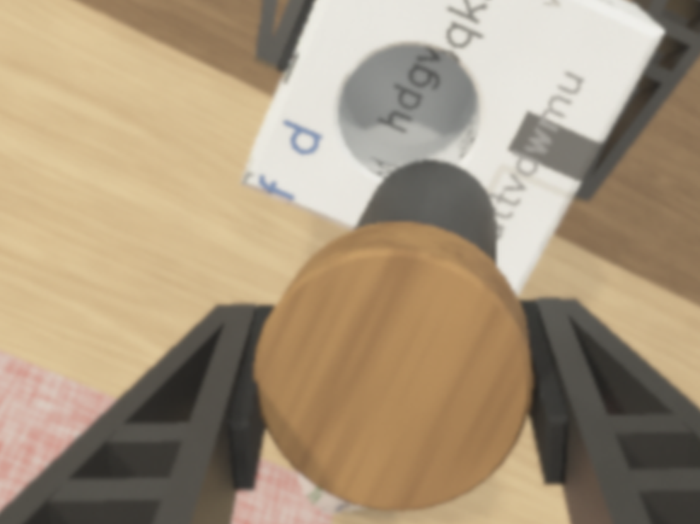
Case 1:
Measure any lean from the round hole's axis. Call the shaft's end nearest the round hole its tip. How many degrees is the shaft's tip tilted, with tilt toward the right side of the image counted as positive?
5°

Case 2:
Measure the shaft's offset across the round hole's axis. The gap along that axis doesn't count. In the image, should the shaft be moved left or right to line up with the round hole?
Left

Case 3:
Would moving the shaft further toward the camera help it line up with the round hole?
Yes

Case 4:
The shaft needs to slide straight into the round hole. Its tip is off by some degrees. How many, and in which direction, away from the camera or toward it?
10 degrees, away from the camera.
